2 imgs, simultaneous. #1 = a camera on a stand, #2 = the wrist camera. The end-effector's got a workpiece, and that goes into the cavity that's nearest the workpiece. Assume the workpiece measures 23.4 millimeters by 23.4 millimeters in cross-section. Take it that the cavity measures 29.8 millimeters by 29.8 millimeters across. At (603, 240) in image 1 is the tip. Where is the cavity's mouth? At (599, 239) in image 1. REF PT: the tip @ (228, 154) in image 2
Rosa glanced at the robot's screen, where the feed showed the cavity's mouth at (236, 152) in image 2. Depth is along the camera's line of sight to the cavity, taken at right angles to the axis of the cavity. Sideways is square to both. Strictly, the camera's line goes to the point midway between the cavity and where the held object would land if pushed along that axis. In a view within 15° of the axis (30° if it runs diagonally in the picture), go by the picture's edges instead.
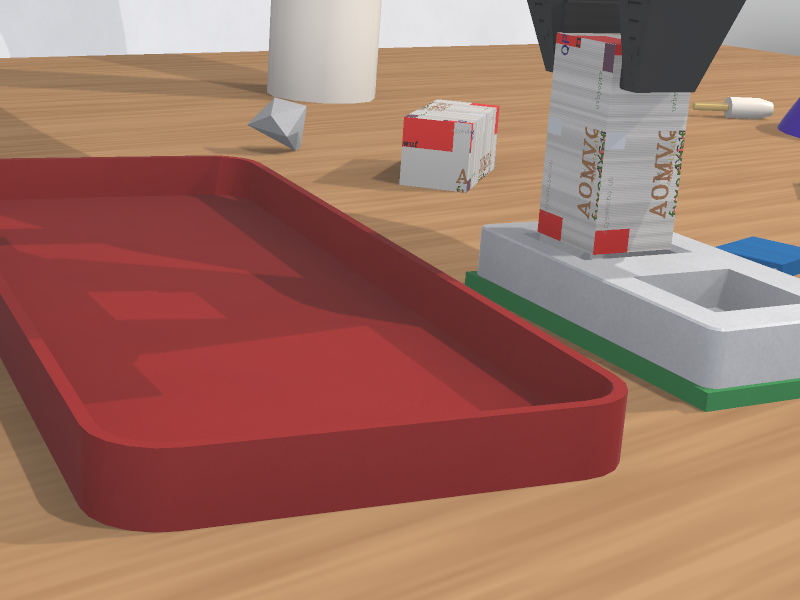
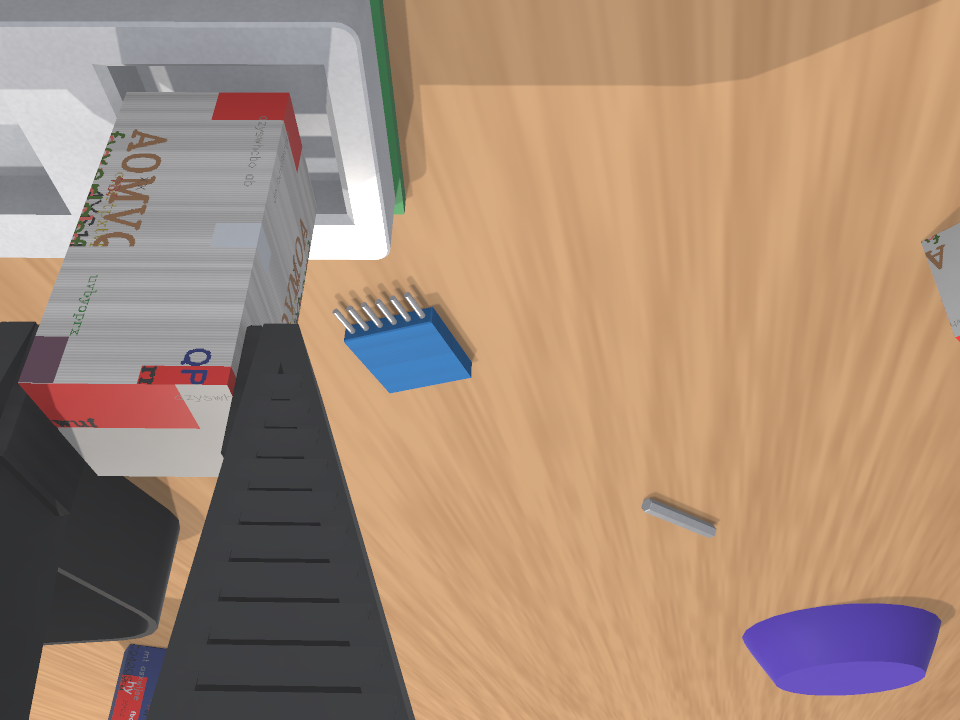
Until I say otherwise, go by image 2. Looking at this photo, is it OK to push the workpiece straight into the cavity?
Yes. It's lined up and straight, so slide it straight in.
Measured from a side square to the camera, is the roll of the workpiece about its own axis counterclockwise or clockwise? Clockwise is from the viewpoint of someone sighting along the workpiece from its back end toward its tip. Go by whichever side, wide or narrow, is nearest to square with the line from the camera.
Counterclockwise
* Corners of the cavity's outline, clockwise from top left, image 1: (516, 228), (612, 223), (685, 251), (585, 258)
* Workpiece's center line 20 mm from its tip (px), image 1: (612, 160)
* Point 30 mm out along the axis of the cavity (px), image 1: (613, 119)
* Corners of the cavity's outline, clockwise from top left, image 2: (104, 71), (316, 72), (346, 219), (170, 218)
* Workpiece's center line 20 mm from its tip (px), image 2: (203, 252)
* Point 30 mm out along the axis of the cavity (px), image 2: (197, 307)
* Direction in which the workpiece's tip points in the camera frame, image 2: [0.02, -0.83, 0.55]
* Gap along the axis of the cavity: 0.1 mm
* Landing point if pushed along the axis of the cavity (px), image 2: (228, 153)
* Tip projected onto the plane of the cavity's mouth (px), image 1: (603, 240)
